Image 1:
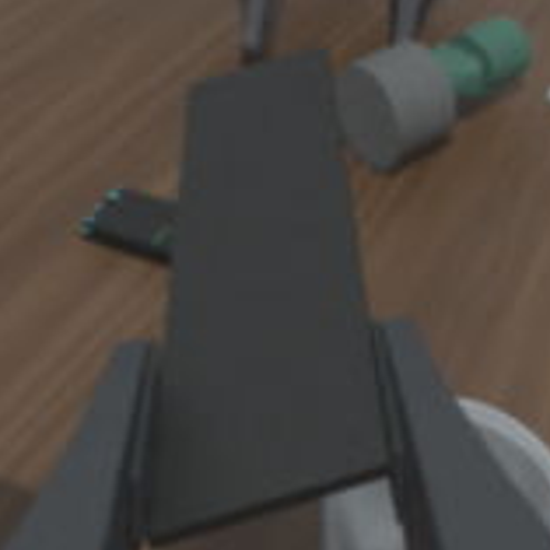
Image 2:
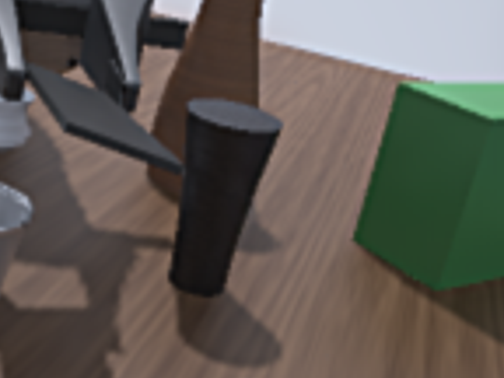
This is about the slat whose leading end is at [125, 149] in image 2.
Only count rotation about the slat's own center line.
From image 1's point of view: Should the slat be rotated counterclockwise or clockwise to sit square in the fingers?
Clockwise
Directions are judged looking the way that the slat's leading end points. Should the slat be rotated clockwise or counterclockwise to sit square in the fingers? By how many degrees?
15° clockwise
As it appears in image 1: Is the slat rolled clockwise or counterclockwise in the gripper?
Counterclockwise
